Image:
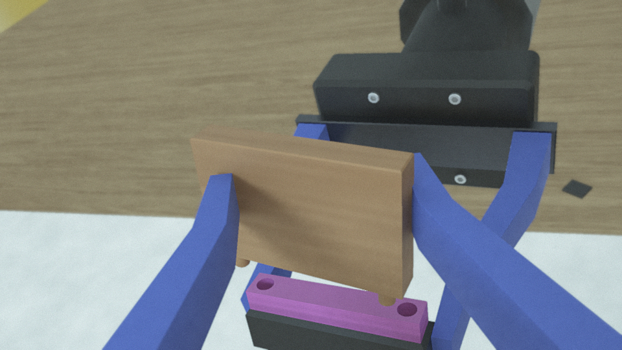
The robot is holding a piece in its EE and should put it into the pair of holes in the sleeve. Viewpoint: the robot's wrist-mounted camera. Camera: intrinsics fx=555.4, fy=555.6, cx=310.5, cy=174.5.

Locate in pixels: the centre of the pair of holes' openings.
x=332, y=295
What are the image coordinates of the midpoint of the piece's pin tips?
x=310, y=281
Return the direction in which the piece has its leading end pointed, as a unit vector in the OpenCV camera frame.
[0.09, 0.86, 0.50]
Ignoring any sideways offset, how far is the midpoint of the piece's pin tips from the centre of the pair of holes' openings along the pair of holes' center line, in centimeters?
0.92 cm
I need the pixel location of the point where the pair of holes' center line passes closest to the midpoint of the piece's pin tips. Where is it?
x=327, y=271
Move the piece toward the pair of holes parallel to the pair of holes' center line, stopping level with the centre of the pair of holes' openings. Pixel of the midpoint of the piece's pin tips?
x=315, y=306
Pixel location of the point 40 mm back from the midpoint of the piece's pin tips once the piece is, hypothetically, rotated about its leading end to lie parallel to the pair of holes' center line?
x=286, y=155
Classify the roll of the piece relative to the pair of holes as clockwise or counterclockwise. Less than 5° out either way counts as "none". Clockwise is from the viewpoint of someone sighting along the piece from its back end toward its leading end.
none
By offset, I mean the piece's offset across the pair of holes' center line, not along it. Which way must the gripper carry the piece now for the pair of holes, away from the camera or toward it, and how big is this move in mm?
Away from the camera, 3.1 mm.
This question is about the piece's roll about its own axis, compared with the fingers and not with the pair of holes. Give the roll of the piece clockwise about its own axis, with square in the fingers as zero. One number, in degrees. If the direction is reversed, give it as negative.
+29.8
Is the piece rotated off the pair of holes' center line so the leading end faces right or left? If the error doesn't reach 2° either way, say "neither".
left
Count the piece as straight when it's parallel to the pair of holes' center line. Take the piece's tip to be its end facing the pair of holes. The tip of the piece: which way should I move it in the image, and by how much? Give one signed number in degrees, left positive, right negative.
-3.4°
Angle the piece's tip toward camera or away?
toward
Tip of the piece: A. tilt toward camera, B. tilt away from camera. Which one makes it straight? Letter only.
A
